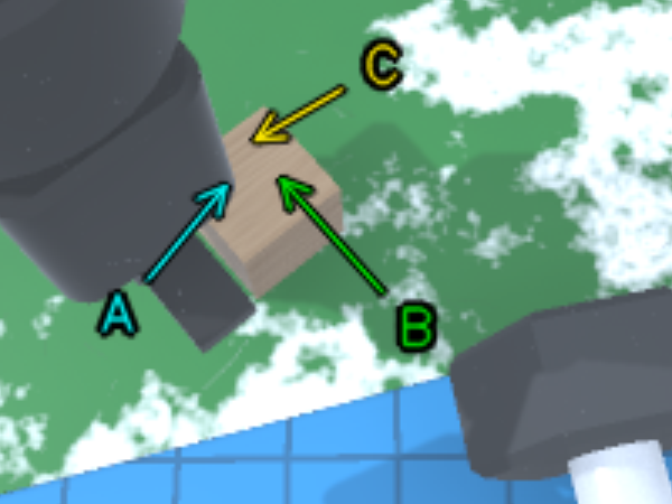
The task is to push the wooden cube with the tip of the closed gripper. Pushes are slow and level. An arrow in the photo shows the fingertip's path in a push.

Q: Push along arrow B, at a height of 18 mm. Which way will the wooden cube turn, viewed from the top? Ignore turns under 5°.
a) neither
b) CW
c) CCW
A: c
